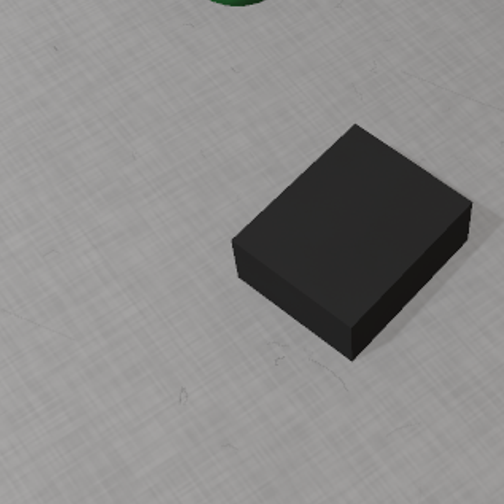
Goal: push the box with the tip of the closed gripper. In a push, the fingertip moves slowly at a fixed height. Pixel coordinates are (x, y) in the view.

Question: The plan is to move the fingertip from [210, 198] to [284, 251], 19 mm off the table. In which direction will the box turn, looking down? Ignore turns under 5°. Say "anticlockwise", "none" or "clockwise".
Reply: anticlockwise
